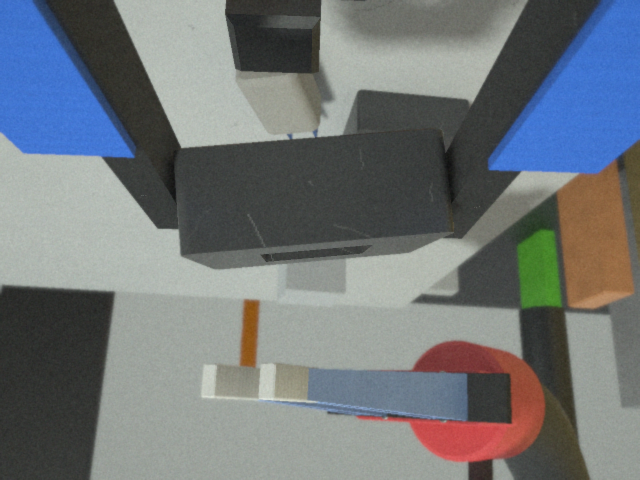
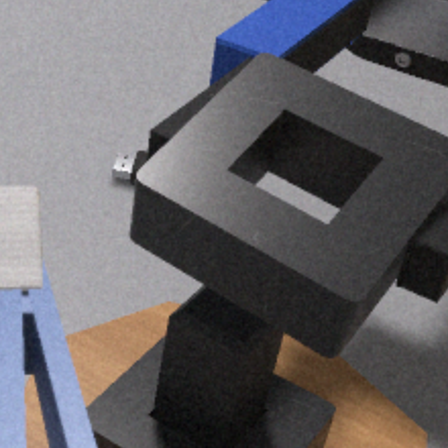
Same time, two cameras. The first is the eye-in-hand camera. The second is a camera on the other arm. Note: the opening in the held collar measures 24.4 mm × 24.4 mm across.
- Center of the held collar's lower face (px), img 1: [307, 167]
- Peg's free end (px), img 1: [274, 51]
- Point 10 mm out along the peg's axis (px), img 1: [272, 85]
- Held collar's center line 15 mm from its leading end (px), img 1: [313, 229]
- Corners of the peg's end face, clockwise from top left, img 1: [233, 26], [312, 29], [311, 73], [241, 71]
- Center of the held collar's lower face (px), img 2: [286, 225]
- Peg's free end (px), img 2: [230, 308]
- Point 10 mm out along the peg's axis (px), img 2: [237, 277]
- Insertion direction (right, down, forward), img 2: [-0.02, 0.80, 0.60]
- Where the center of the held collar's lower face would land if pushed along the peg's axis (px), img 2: [261, 325]
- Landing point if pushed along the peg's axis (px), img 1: [311, 54]
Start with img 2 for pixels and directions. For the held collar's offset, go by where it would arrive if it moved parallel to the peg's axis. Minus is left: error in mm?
8.4 mm
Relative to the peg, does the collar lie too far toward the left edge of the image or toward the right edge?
It lies too far toward the right edge.
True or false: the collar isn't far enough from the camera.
True
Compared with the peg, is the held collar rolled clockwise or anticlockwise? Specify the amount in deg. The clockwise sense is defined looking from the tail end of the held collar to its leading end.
0°
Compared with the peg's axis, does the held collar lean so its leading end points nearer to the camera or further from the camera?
Further
